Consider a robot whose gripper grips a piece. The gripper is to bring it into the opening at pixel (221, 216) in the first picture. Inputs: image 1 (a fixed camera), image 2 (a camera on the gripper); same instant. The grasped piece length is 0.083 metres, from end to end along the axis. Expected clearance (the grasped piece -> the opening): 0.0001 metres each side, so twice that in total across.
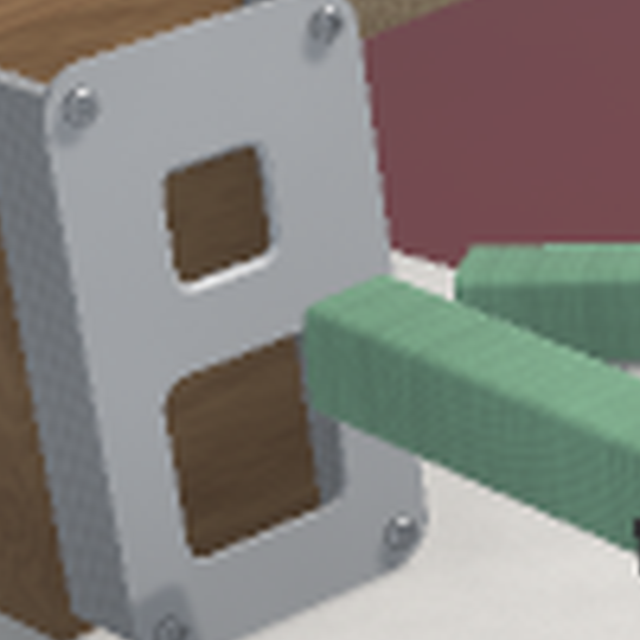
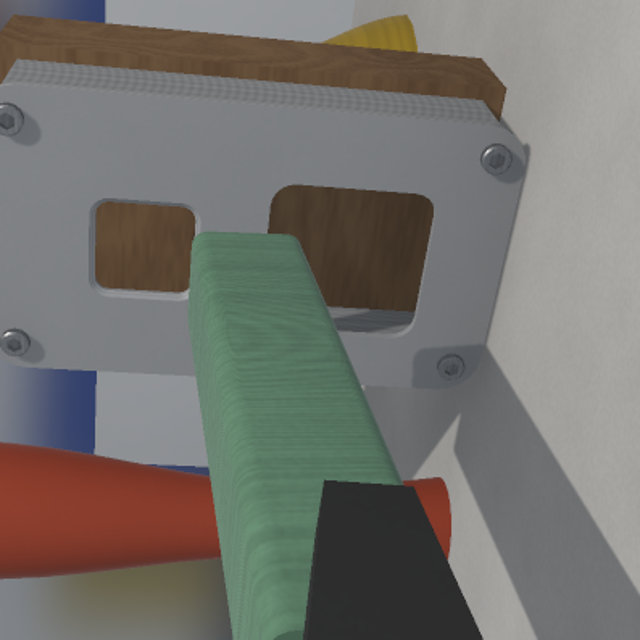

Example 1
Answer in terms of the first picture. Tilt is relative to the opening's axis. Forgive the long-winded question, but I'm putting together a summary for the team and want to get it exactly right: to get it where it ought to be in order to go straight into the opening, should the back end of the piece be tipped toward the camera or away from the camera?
Toward
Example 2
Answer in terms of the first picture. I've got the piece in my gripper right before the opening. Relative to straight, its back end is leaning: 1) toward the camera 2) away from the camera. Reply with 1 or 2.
2
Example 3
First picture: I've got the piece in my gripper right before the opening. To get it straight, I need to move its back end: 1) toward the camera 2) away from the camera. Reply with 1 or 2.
1
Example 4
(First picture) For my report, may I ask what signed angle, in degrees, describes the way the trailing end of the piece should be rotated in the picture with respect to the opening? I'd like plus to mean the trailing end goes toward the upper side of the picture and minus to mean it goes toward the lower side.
+2°
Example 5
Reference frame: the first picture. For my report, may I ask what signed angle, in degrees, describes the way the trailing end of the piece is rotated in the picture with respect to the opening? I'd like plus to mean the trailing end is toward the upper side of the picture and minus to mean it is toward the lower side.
-2°
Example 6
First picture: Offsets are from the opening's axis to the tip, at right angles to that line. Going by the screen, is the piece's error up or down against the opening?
The error is down on the screen.
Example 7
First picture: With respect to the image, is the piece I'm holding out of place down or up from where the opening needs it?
down
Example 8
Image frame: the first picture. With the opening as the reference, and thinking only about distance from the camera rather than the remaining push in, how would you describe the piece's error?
Further from the camera than the target
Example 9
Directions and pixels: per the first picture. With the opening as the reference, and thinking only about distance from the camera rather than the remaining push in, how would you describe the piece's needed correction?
Closer to the camera
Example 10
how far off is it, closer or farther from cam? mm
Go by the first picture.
farther, 13.6 mm
